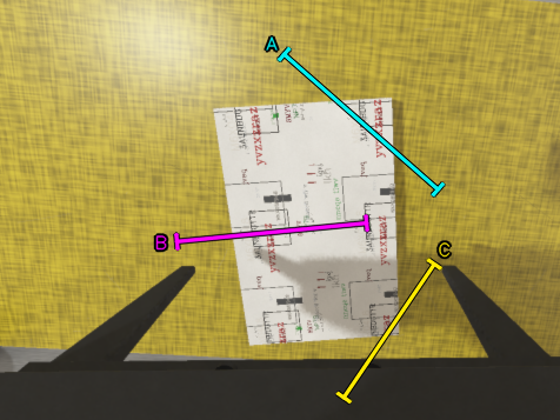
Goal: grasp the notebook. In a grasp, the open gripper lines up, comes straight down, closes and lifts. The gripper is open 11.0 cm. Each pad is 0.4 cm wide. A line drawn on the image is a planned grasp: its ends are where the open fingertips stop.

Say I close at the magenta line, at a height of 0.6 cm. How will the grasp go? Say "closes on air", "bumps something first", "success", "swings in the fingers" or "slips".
bumps something first
